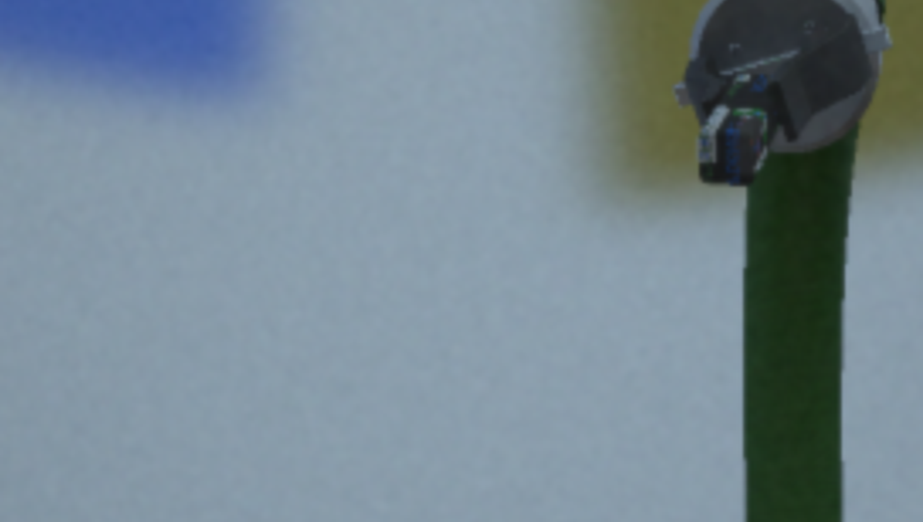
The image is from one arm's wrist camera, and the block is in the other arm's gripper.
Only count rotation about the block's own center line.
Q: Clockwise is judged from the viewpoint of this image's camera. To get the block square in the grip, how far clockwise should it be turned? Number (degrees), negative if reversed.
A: -18

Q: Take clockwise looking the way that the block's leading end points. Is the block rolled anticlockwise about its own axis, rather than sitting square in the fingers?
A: yes

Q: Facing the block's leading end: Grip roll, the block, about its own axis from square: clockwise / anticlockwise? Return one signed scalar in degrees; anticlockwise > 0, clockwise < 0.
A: -18
